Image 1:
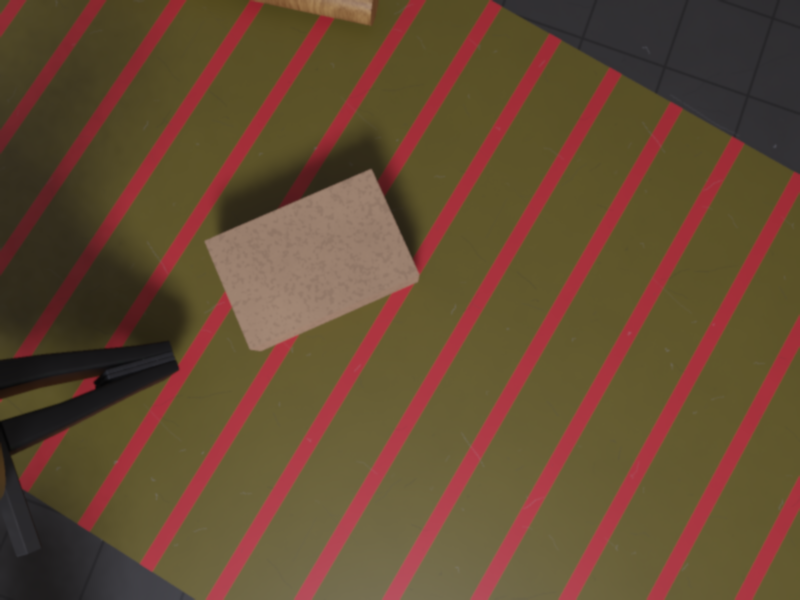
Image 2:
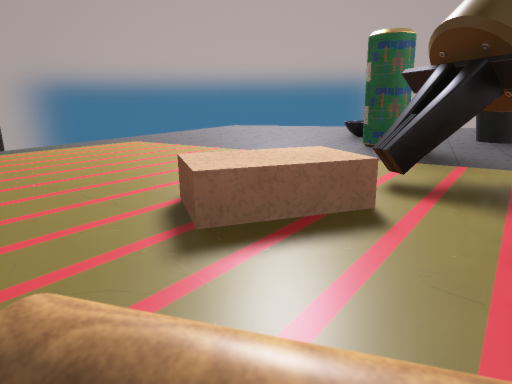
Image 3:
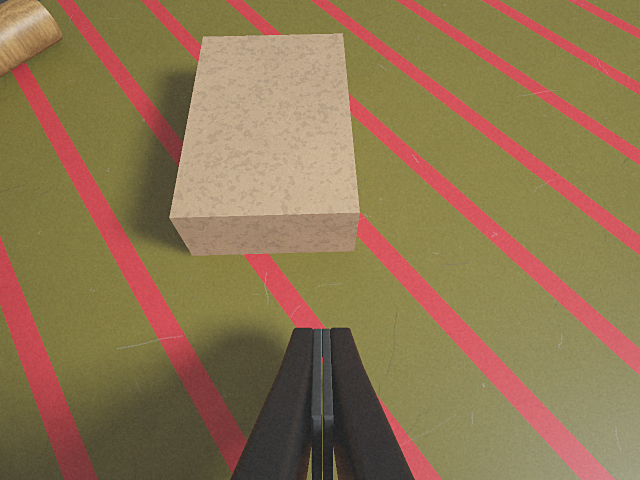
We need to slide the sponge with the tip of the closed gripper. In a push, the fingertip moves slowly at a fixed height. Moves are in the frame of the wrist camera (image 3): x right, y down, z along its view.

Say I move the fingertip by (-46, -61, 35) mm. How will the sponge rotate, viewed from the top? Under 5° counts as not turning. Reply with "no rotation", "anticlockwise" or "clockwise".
clockwise
